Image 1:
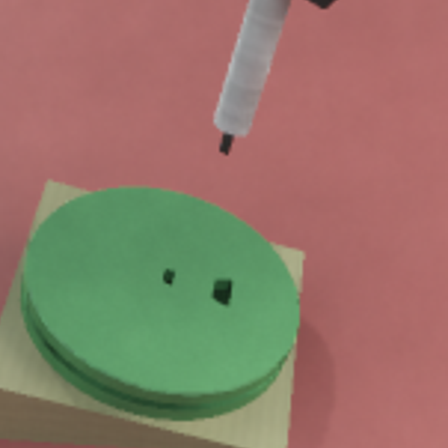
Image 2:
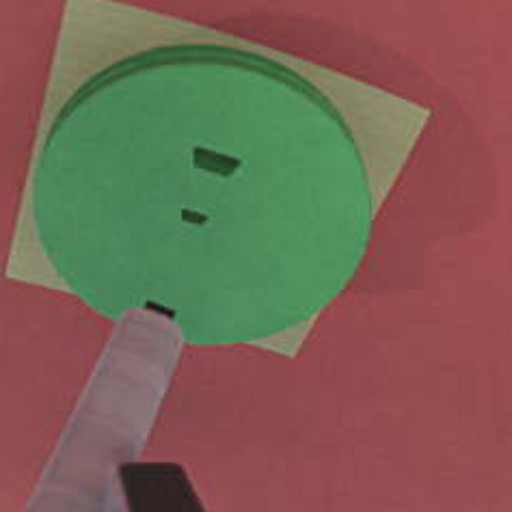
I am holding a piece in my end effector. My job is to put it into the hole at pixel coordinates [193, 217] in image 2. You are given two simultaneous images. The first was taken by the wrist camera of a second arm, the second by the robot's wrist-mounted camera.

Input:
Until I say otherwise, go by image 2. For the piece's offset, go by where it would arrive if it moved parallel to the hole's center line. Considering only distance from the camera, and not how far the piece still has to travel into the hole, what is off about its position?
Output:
It is too close to the camera
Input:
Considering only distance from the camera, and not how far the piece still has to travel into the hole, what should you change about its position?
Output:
Move it farther from the camera
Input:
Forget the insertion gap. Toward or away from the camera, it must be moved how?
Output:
Away from the camera
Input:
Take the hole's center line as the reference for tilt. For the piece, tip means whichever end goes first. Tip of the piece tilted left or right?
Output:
Right
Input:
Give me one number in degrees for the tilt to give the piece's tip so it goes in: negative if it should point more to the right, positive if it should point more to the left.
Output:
+12°
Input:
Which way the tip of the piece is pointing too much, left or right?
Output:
It points too much to the right.
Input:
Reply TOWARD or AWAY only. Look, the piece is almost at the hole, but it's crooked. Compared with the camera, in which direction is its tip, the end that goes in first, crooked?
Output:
AWAY
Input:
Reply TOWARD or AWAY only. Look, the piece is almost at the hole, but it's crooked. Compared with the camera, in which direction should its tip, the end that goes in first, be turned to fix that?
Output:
TOWARD
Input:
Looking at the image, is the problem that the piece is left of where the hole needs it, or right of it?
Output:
It's left of it.
